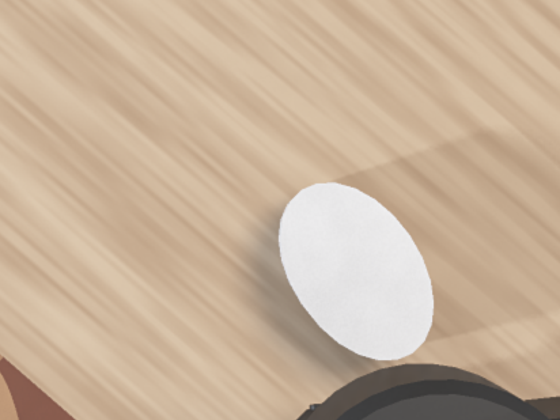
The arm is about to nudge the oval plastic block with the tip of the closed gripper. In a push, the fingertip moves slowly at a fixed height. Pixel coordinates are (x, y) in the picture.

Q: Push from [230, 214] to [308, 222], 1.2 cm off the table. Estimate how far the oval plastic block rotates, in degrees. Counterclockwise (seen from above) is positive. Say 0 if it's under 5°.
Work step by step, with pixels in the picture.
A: In the picture, it goes mostly right.
The center of mass is at [353, 270].
The push's line passes above the center of mass.
Pushing right, above the center of mass, turns it clockwise.
Answer: -13
